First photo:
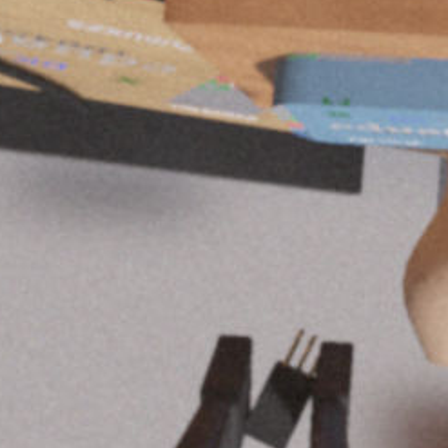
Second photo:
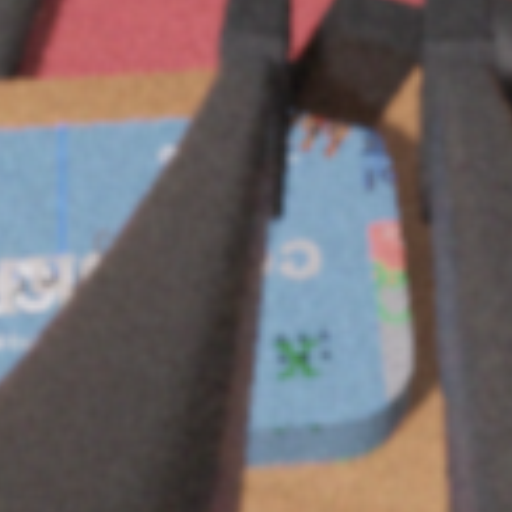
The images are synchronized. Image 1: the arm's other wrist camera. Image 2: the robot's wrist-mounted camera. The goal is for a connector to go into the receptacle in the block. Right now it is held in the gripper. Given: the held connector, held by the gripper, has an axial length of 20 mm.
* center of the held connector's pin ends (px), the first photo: [314, 336]
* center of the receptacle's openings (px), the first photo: [334, 115]
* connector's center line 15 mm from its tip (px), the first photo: [277, 411]
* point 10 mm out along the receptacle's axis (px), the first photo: [330, 166]
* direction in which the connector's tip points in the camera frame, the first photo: [0.43, -0.89, 0.17]
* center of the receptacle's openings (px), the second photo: [305, 345]
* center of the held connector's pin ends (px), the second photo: [304, 137]
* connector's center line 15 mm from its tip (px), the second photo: [362, 50]
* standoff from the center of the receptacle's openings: 42.1 mm
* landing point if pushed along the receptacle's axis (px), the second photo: [306, 350]
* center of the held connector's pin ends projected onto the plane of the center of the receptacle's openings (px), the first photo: [333, 115]
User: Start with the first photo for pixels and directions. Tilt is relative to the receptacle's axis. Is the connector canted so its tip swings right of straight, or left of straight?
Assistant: Right
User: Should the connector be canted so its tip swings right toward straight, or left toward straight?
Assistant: Left
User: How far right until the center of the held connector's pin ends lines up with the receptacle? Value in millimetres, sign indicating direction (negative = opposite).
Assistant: 0.2
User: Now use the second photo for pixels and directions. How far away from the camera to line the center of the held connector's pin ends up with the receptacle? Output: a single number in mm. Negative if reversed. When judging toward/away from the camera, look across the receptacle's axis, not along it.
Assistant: 0.6
